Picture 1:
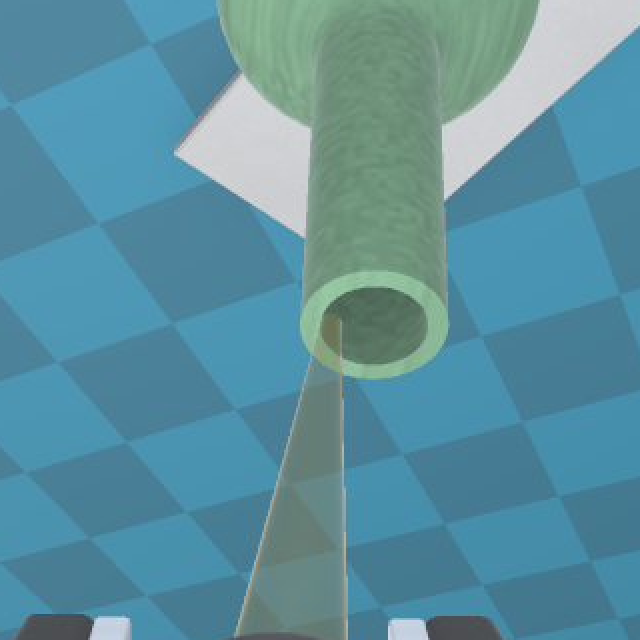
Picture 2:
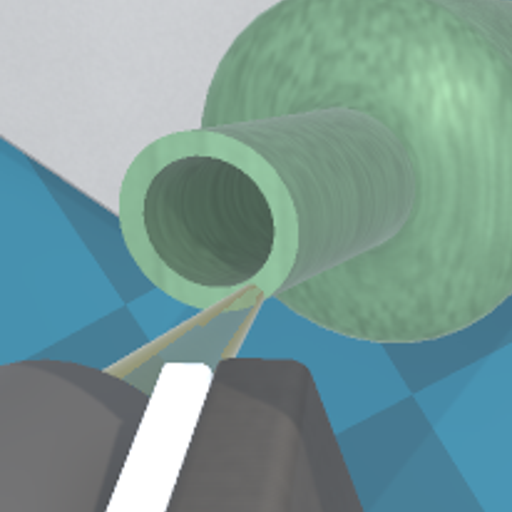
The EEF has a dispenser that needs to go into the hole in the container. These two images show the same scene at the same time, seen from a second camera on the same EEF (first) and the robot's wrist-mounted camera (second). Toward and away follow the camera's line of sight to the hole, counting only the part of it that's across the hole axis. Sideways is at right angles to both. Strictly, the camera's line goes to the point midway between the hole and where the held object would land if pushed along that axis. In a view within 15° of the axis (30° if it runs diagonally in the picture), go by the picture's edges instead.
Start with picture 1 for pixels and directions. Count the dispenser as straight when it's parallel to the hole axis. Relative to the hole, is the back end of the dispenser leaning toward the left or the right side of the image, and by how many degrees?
Toward the left side, 3 degrees
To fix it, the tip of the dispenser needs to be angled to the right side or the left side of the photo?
It needs to be angled to the left side.
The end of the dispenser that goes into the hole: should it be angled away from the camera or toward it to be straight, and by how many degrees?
Toward the camera, 6°
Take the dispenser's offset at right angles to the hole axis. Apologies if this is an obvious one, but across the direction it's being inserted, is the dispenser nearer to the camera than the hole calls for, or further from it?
nearer
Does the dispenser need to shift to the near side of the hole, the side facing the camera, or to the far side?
far
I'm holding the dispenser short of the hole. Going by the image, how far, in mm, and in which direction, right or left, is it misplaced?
3.8 mm, left
